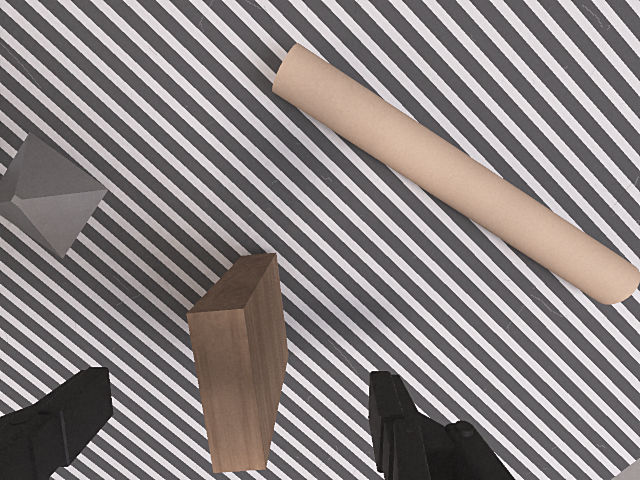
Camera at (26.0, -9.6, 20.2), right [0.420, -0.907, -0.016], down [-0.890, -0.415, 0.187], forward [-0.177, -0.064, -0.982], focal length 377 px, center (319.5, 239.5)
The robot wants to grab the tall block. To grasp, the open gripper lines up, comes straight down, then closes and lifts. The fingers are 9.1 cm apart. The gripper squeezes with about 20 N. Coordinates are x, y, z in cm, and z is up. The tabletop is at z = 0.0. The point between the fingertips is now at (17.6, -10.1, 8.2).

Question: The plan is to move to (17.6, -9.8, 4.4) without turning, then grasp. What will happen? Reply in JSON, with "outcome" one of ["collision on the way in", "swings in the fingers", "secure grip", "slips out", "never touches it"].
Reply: {"outcome": "secure grip"}
